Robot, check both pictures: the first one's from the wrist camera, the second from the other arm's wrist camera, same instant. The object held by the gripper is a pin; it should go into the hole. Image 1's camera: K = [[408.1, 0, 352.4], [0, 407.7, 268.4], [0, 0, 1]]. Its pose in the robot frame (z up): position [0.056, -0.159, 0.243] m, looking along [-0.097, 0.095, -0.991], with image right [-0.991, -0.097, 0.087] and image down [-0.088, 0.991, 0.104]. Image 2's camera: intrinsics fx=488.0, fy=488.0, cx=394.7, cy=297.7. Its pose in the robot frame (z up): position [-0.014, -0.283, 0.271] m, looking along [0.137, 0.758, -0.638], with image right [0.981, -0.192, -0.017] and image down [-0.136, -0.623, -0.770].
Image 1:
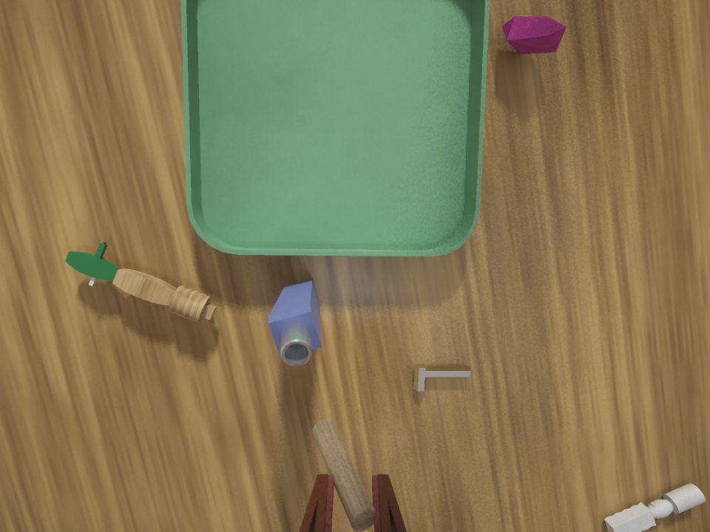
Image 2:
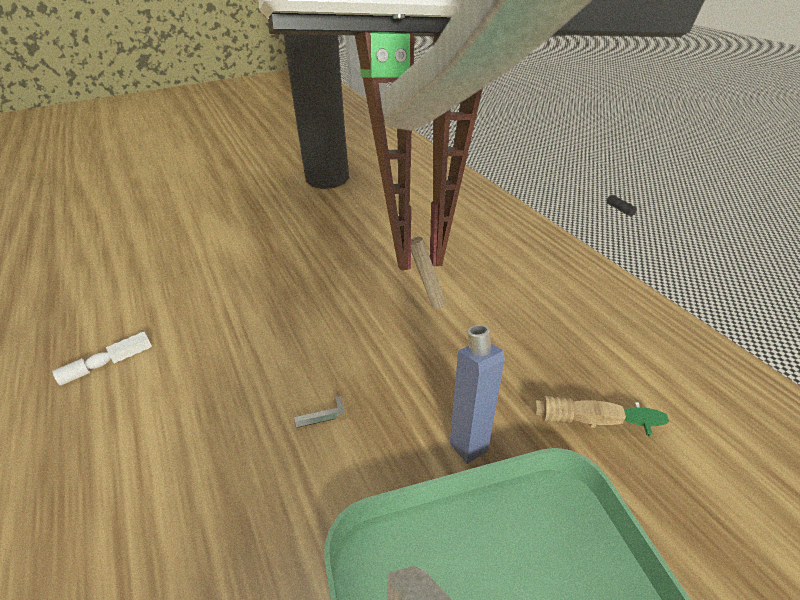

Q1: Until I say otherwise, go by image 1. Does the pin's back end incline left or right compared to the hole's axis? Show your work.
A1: Tip at (322, 428)
30 mm back along its center line: (349, 488)
If it were straight, that would be at (330, 497)
The difference has a component of 19.9 px right
At about 3.14 px/mm, that's 19.9 / 3.14 = 6.3 mm
Its back end leans asin(6.3 / 30) = 12° that way, so its tip points left
Answer: Right

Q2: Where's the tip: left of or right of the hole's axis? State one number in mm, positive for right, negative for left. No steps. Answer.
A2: +7.1

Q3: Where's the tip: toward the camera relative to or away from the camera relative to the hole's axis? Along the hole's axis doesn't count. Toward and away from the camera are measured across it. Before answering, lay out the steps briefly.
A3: Image 1: tip at (322, 428), hole at (296, 353)
Image 2: tip at (439, 304), hole at (478, 330)
Let g be the gap along the axis, d the offset away from image 1's camera, and s the offset to the right in image 1
s ≈ 7.1 mm
In image 1 it looks 28.9 mm out along the axis: 0.56 g + 0.83 d - 0.03 s = 28.9
In image 2 it looks 16.4 mm out along the axis: 0.87 g + 0.45 d - 0.21 s = 16.4
Solving: g = 3.7 mm, d = 32.6 mm
Answer: Away

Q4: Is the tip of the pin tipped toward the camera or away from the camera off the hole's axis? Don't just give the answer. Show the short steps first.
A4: Tip at (322, 428)
30 mm back along its center line: (349, 488)
If it were straight, that would be at (330, 497)
The difference has a component of 3.7 px toward the camera
At about 2.22 px/mm, that's 3.7 / 2.22 = 1.7 mm
Its back end leans asin(1.7 / 30) = 3° that way, so its tip points away from the camera
Answer: Away
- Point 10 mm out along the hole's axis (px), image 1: (297, 370)
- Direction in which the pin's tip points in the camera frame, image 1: [-0.36, -0.30, 0.88]
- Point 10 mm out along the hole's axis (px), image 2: (476, 312)
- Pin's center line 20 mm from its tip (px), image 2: (428, 275)
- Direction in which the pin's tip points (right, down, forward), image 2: [0.34, 0.79, 0.51]
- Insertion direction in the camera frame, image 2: [0.17, 0.89, 0.42]
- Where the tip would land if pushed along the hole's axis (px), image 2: (440, 310)
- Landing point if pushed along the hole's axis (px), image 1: (321, 421)
